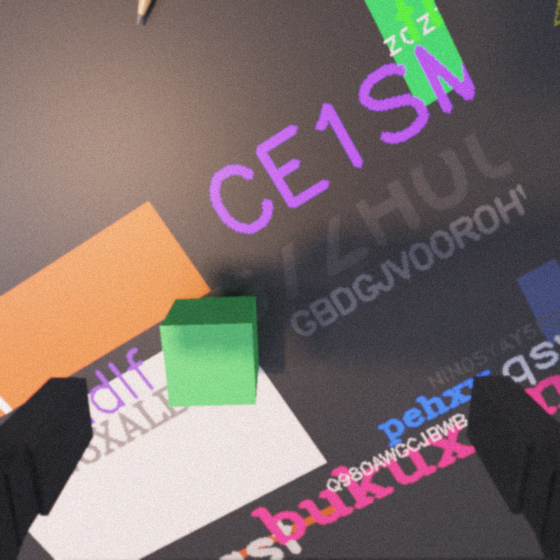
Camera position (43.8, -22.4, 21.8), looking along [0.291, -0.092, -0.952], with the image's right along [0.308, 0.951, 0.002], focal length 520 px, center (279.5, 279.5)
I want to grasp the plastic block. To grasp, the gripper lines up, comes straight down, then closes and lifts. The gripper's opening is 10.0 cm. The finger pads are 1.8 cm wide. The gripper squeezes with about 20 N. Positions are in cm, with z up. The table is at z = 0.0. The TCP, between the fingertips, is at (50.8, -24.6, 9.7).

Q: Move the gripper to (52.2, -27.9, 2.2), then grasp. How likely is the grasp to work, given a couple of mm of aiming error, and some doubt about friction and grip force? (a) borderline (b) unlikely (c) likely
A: c

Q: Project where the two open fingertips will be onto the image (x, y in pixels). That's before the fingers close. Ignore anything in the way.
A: (93, 358) and (334, 357)
